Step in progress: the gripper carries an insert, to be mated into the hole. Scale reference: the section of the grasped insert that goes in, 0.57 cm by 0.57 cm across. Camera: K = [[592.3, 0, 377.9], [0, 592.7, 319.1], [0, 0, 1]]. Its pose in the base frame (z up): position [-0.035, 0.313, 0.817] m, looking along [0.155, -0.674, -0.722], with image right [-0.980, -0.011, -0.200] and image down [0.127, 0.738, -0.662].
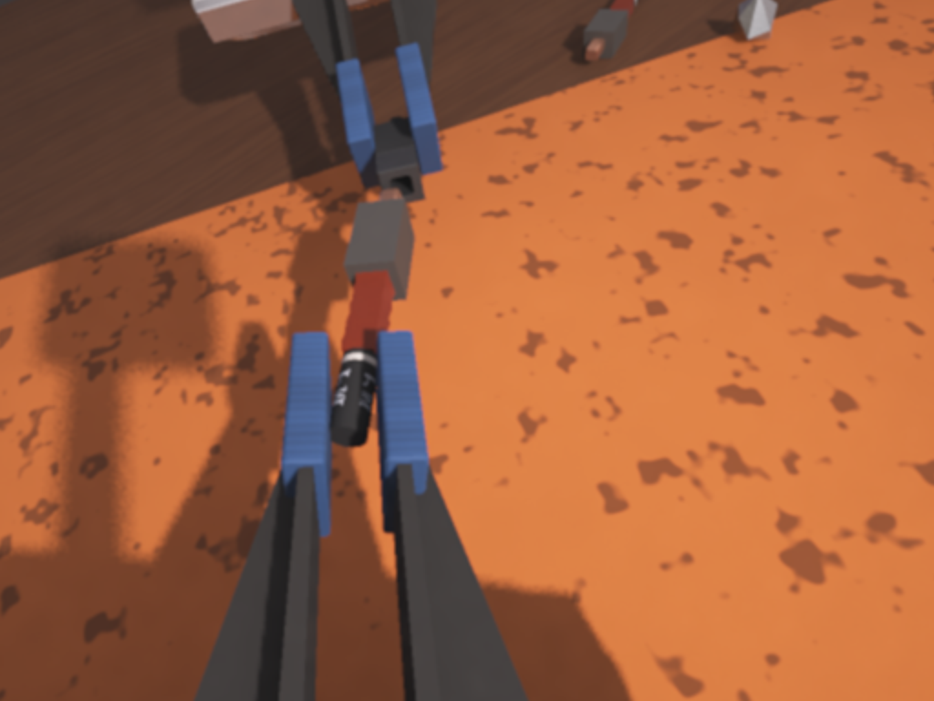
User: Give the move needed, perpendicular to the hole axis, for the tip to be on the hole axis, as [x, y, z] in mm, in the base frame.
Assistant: [-3.1, -0.3, 0.3]
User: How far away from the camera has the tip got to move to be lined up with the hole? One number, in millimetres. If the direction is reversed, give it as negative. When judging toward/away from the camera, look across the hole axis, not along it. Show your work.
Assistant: Tip at (391, 195), hole at (401, 186)
Gap along the axis ≈ 3.2 mm
Pushed straight in, it lands at (391, 190)
Its miss has a component of 1.7 px away from the camera
Scale that way ≈ 3.25 px/mm
Offset = 1.7 / 3.25 = 0.5 mm
So: -0.5
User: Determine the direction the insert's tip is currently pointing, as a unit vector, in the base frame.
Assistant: [-0.13, -0.99, 0.03]
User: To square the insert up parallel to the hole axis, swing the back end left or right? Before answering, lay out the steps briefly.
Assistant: Tip at (391, 195)
50 mm back along its center line: (365, 340)
If it were straight, that would be at (405, 312)
The difference has a component of 45.2 px left
At about 4.64 px/mm, that's 45.2 / 4.64 = 9.7 mm
Its back end leans asin(9.7 / 50) = 11° that way, so its tip points right
So: Right
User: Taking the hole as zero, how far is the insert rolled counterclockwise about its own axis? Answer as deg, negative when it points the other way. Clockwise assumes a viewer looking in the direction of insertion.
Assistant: 0
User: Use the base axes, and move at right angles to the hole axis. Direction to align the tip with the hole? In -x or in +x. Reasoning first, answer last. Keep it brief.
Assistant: Move right ≈ 3.0 mm, along [-1.00, -0.07, -0.07]
Move away from the camera ≈ -0.5 mm, along [0.06, 0.12, -0.99]
x: 3.0 × -1.0 + -0.5 × 0.06 = -3.0 mm
So: -x
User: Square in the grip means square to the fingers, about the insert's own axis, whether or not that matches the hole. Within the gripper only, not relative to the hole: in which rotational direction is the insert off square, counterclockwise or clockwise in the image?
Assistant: Counterclockwise
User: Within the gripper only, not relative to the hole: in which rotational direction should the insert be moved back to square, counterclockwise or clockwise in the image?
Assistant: Clockwise
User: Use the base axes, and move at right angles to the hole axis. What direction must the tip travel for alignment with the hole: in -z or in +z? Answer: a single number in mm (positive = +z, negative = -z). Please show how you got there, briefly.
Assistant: Move right ≈ 3.0 mm, along [-1.00, -0.07, -0.07]
Move away from the camera ≈ -0.5 mm, along [0.06, 0.12, -0.99]
z: 3.0 × -0.07 + -0.5 × -0.99 = 0.3 mm
So: 0.3
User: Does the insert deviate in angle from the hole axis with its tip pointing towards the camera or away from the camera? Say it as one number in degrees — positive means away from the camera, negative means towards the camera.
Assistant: -9
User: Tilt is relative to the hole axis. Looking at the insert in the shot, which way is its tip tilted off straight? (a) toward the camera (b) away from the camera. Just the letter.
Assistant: a
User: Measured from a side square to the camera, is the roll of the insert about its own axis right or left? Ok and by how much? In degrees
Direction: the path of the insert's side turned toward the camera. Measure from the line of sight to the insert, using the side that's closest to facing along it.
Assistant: 22° left
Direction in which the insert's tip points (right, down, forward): [0.13, -0.77, 0.63]
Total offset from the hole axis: 3.1 mm
